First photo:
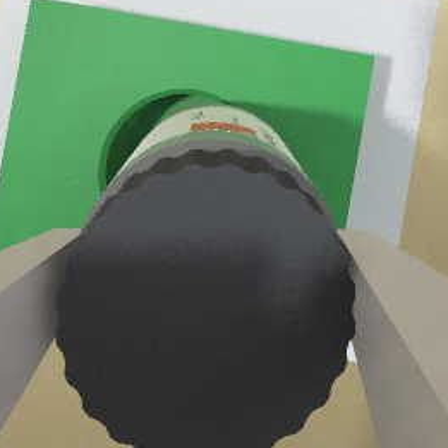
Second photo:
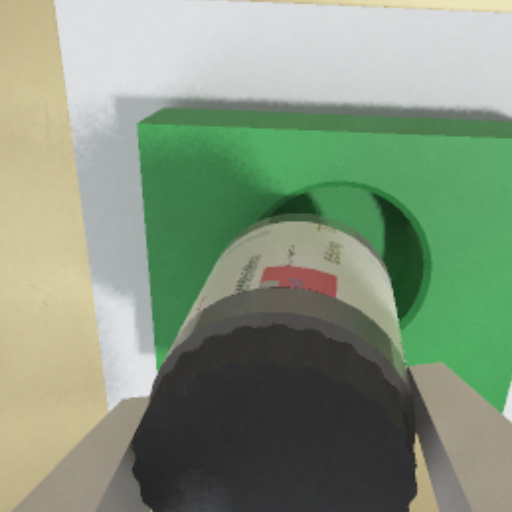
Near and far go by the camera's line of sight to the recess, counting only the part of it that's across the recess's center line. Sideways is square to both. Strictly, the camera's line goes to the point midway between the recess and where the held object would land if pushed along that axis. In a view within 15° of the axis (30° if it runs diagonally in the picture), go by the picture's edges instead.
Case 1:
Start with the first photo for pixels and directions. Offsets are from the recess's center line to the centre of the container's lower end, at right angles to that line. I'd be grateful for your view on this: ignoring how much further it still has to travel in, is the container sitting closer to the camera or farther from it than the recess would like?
closer

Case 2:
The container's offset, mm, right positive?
10.3 mm

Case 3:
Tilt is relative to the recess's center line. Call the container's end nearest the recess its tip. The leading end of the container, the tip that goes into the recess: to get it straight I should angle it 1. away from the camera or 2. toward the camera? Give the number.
2

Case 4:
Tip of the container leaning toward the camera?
No

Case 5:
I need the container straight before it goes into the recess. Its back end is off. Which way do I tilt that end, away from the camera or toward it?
Away from the camera.

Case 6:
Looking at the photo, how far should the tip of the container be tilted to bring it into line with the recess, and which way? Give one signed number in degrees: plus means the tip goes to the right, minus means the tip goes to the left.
5°

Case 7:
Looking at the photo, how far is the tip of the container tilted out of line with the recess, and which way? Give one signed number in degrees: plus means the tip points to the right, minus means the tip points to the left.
-5°
